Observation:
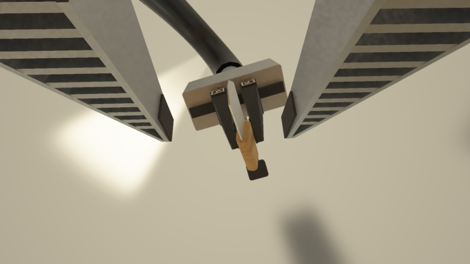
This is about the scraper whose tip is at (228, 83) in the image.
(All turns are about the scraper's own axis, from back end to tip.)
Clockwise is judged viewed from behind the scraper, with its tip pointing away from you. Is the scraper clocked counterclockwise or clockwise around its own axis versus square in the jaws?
counterclockwise
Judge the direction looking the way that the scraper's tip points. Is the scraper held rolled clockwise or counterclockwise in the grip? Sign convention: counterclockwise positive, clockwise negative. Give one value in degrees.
18
